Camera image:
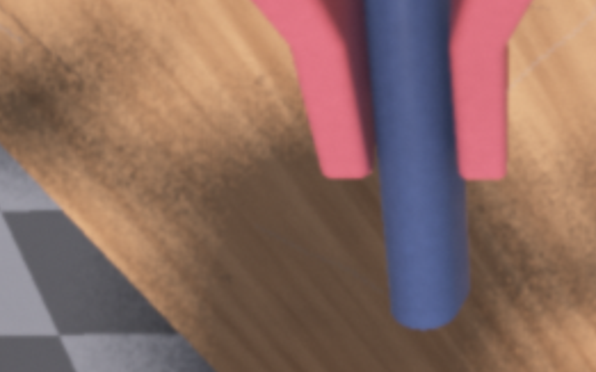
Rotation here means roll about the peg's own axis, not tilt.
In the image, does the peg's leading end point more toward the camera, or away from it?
away
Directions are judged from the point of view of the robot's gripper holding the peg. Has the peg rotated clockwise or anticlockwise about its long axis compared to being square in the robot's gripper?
clockwise
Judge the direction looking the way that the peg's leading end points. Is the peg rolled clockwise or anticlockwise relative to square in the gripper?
clockwise
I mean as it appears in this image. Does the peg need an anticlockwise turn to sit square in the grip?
yes
